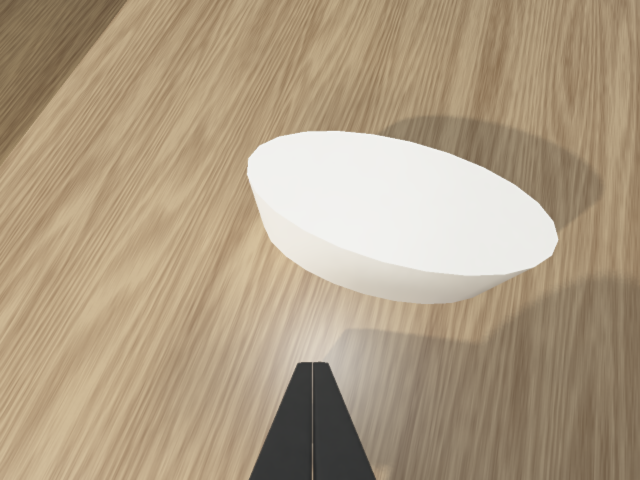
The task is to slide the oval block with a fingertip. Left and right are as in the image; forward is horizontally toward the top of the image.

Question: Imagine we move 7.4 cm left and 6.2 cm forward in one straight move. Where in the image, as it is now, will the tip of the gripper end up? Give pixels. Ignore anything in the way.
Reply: (121, 195)

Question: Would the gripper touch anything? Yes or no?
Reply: No
